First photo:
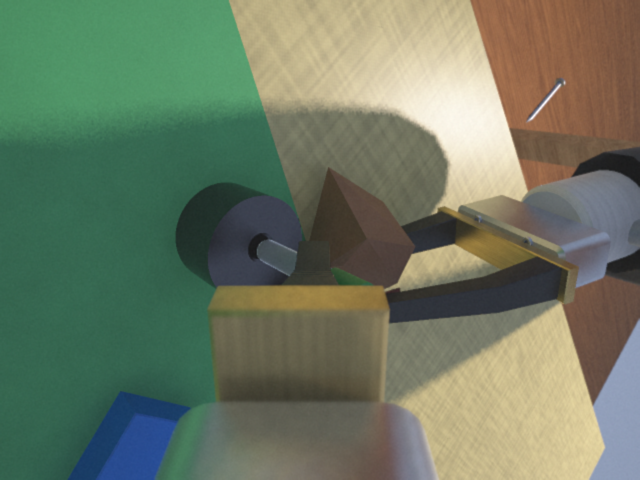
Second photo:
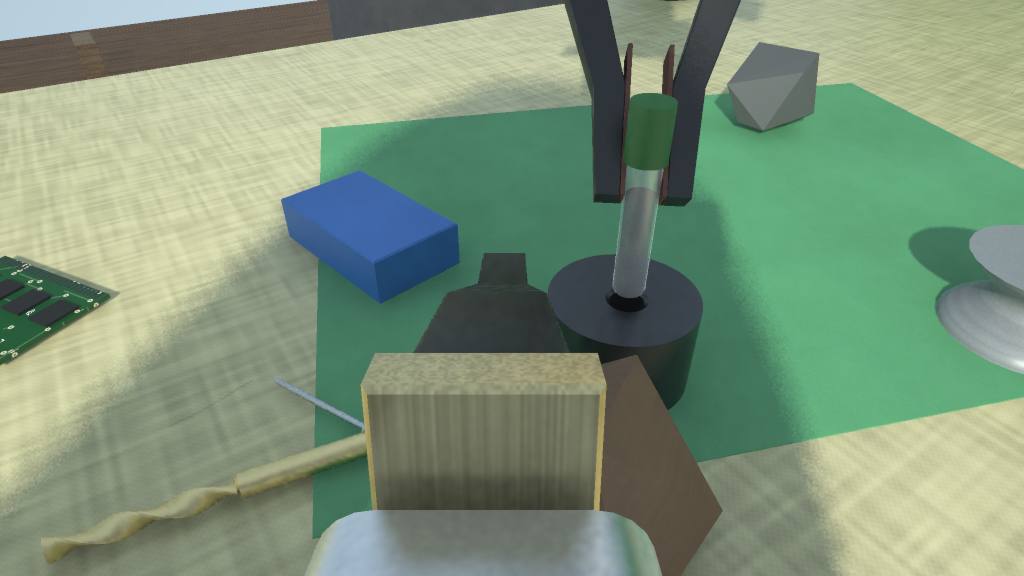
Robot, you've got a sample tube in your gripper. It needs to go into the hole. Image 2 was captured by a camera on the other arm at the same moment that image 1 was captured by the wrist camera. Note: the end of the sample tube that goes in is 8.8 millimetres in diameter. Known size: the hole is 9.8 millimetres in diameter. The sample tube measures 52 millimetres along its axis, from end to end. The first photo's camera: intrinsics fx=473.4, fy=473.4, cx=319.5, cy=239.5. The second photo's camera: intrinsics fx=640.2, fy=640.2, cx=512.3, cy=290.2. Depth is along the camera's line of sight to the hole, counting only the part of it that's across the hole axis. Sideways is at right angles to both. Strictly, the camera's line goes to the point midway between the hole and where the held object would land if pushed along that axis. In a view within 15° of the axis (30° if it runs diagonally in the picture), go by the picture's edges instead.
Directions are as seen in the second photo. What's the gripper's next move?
It's lined up and straight, so guide it straight in.
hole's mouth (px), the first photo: [260, 247]
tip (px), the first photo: [265, 250]
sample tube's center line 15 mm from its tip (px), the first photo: [289, 261]
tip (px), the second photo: [628, 289]
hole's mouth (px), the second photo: [627, 298]
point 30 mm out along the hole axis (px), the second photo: [639, 201]
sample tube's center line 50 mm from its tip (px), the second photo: [652, 110]
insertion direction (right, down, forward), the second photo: [0.00, 0.81, 0.59]
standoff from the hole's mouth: 3 mm
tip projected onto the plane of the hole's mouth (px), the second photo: [627, 298]
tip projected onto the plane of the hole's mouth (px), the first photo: [260, 247]
